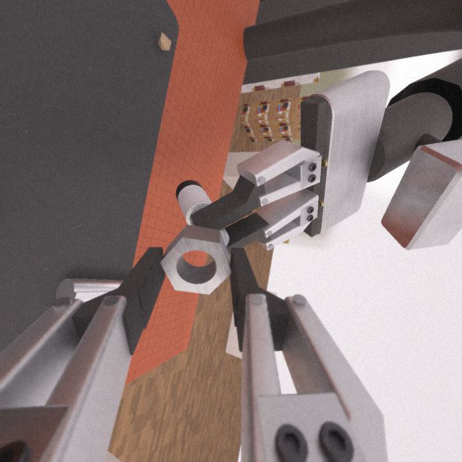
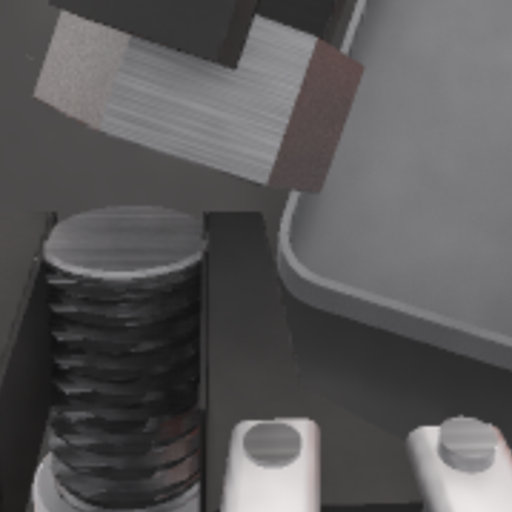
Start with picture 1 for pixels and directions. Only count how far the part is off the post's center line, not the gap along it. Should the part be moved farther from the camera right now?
Yes
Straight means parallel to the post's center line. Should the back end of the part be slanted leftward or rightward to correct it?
It should be slanted rightward.
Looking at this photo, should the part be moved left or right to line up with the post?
It should be moved right.
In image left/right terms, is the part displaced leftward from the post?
Yes
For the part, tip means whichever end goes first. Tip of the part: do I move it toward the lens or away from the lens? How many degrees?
Toward the lens, 19°
